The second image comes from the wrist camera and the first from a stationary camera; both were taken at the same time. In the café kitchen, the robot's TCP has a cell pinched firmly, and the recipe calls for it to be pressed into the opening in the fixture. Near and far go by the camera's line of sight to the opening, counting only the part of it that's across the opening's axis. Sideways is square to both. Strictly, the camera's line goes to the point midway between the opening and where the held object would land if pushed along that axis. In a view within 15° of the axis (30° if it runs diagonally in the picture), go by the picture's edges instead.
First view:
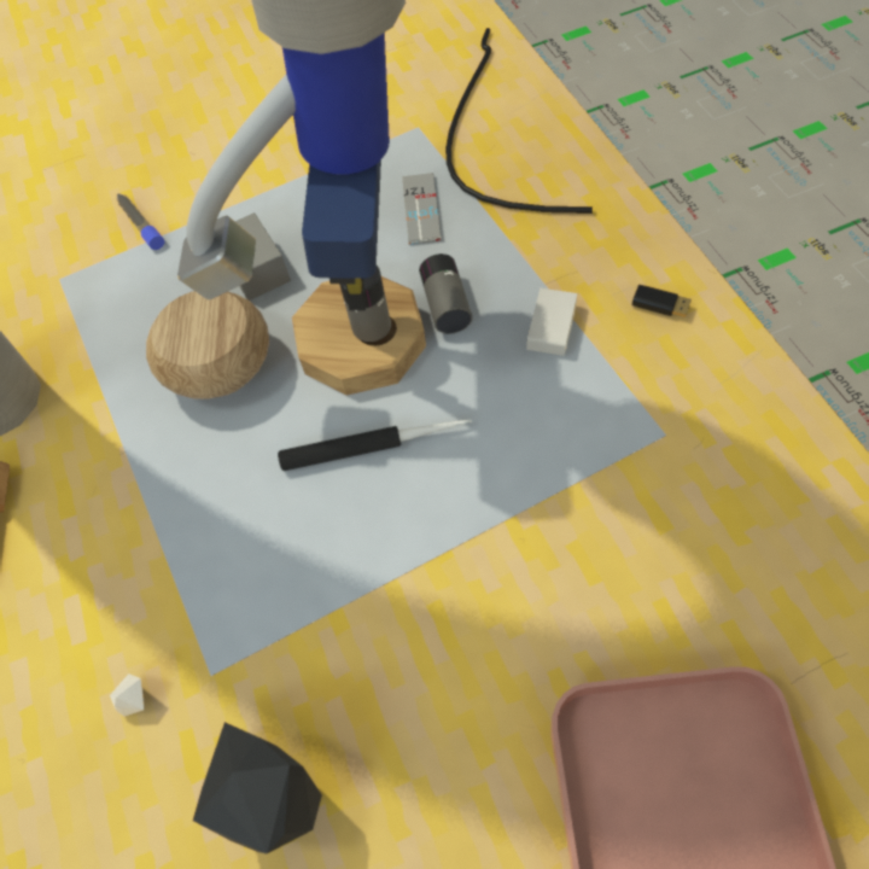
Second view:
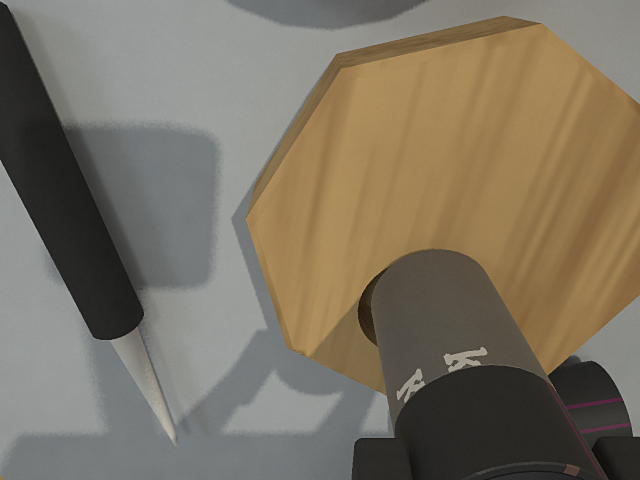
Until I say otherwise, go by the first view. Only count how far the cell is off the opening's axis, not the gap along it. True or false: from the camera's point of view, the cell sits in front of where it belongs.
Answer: False

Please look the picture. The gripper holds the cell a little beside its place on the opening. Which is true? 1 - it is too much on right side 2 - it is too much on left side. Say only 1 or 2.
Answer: 2
